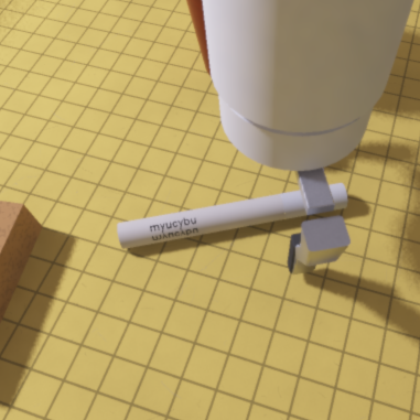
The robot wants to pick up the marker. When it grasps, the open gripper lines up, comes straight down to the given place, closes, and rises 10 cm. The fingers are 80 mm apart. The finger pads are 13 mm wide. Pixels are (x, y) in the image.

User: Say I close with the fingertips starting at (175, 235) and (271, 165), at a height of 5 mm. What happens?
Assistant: A finger hits the marker on the way in.
